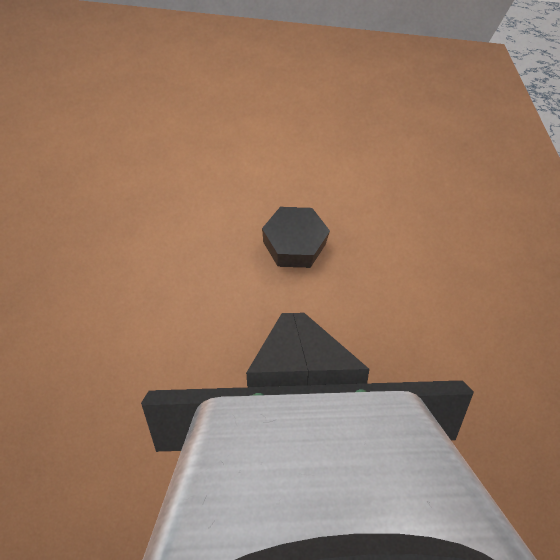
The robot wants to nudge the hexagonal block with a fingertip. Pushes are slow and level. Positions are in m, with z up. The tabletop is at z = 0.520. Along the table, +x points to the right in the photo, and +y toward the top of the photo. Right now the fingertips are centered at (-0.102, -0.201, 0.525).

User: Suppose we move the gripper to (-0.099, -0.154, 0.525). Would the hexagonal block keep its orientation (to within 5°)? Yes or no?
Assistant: Yes

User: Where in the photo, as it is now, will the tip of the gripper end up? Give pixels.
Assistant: (295, 256)

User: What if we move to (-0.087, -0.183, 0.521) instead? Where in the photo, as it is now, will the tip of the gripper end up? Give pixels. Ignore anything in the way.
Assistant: (314, 295)

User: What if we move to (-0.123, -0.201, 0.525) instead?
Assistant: (259, 319)
